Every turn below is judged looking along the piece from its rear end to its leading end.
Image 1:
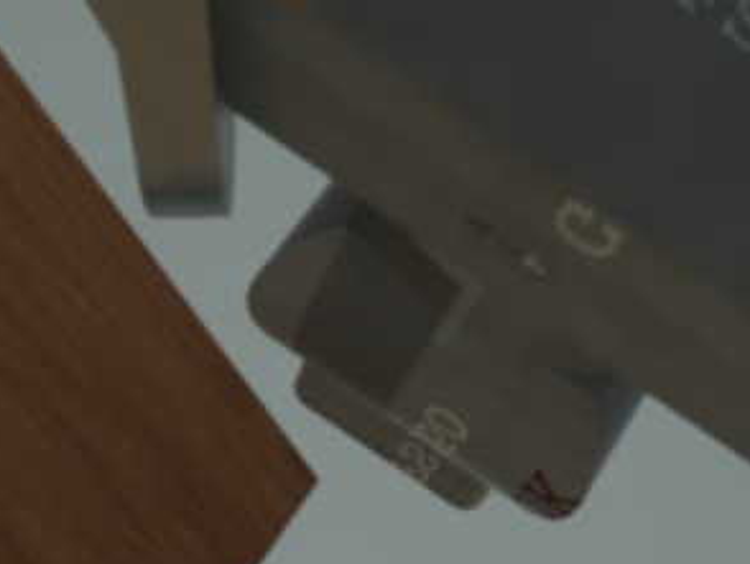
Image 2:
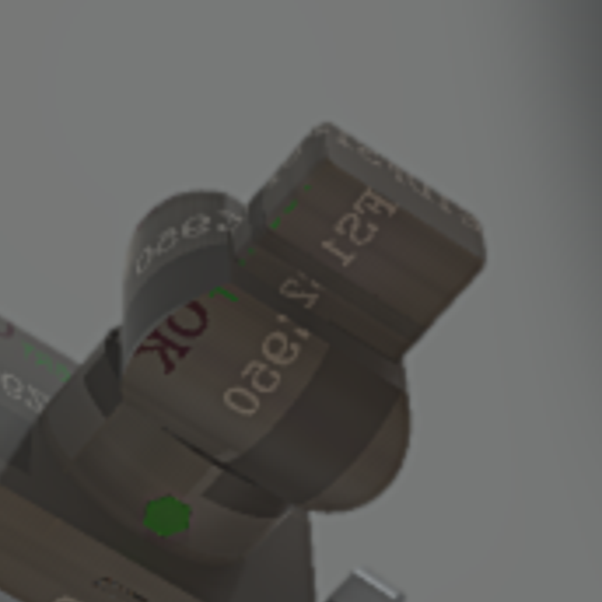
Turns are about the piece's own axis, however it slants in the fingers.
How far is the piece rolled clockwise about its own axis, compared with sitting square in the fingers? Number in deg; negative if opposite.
32

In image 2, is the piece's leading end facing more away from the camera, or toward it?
Toward
